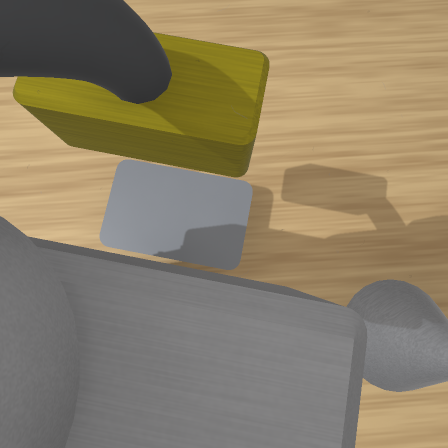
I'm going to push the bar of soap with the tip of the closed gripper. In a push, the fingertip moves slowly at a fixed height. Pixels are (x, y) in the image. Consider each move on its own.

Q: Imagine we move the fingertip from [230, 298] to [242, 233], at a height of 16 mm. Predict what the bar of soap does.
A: It slides, and turns counterclockwise by about 30° (seen from above).

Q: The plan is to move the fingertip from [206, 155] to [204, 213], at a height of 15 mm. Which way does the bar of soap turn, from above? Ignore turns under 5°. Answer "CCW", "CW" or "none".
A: CW

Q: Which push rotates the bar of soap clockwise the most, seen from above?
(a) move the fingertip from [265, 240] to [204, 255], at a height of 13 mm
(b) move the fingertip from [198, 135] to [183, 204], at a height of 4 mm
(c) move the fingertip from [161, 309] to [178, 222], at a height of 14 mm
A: (a)

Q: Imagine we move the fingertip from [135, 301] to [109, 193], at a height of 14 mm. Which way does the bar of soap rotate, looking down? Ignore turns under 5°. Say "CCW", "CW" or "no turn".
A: CW

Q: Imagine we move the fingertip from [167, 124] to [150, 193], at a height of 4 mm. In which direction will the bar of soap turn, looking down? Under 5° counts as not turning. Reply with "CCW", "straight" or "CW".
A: CCW

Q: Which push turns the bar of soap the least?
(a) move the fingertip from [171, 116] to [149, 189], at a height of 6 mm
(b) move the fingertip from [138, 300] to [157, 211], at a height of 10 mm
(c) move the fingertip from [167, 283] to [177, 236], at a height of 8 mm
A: (c)

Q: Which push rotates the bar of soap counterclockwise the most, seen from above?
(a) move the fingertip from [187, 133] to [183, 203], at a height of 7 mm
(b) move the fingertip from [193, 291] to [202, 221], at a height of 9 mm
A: (b)
